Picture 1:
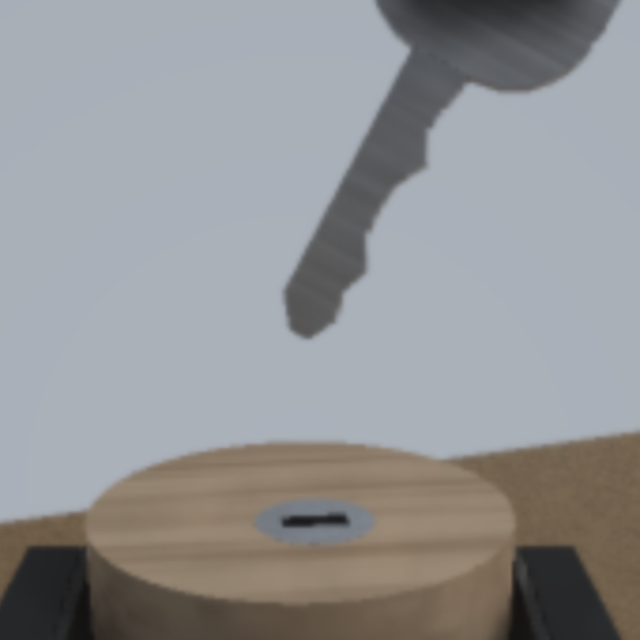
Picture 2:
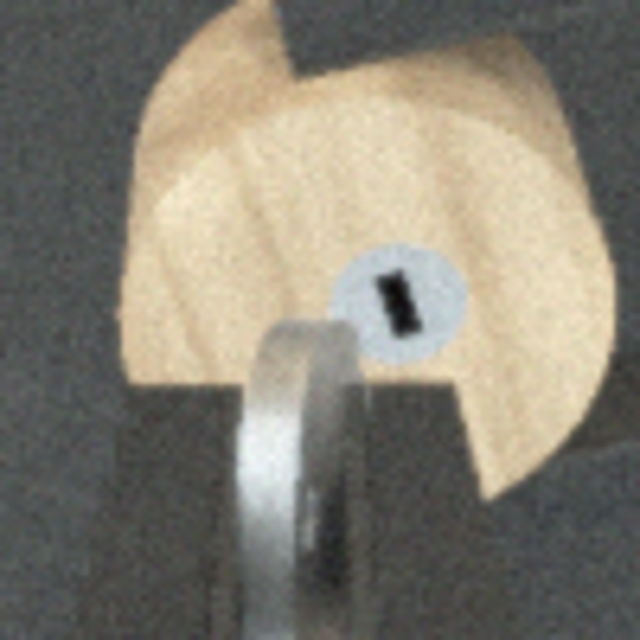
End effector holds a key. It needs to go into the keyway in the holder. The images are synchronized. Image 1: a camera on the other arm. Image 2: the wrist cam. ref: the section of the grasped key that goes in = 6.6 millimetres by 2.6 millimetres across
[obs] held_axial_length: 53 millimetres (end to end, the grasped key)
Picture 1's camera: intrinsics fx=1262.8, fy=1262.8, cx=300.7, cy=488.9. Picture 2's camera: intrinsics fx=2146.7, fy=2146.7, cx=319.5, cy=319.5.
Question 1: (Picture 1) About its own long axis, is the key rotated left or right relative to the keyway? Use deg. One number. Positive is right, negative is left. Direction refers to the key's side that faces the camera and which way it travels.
-18
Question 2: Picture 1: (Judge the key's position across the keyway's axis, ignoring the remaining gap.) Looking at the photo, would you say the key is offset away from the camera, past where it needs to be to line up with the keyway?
Yes
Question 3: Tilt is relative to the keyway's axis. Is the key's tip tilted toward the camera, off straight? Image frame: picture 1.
Yes.
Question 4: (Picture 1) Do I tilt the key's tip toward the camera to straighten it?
No.
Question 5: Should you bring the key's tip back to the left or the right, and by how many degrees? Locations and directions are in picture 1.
The right, 29°
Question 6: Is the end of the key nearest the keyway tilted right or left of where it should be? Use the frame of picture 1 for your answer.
left
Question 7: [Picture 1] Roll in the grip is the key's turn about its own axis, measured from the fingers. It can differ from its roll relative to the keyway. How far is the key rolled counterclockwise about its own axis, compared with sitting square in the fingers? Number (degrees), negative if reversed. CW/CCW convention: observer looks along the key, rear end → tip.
-3
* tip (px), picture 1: (299, 334)
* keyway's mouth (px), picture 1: (315, 521)
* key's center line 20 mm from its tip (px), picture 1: (397, 152)
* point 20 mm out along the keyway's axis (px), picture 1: (313, 334)
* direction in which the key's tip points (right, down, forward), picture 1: [-0.47, 0.86, 0.19]
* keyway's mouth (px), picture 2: (399, 304)
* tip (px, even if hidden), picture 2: (401, 436)
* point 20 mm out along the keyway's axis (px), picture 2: (414, 422)
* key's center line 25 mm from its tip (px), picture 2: (348, 471)
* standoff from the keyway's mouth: 20 mm
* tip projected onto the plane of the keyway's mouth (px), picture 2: (388, 320)
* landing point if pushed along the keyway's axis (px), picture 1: (301, 516)
